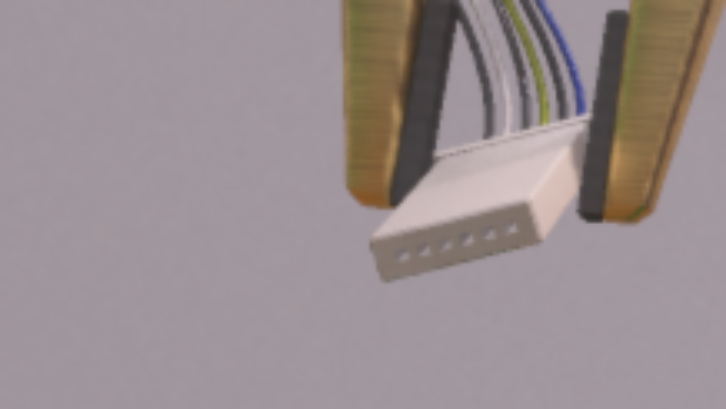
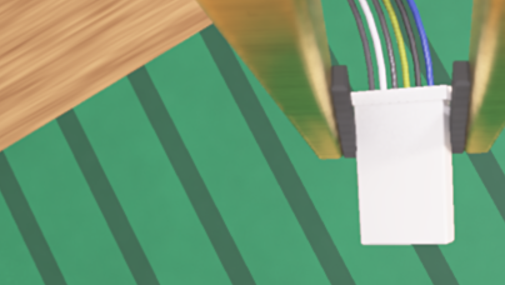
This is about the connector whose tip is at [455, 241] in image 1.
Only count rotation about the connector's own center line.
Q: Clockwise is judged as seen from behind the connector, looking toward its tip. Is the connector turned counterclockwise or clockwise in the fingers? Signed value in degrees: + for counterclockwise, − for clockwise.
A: -19

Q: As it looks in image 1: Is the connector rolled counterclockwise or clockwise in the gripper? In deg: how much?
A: 19° counterclockwise

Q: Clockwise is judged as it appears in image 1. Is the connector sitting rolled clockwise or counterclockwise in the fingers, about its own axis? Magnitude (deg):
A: 19° counterclockwise

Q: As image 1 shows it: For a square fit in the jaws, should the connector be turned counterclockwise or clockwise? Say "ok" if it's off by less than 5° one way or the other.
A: clockwise
